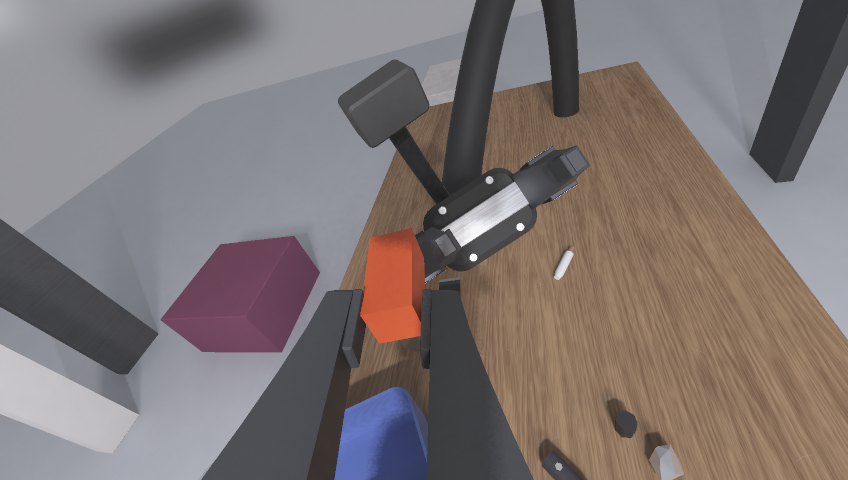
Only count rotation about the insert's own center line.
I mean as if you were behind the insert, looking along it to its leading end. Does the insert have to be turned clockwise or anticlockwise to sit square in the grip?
Clockwise
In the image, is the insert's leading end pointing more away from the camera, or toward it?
Away
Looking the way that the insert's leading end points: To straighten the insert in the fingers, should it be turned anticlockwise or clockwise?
Clockwise
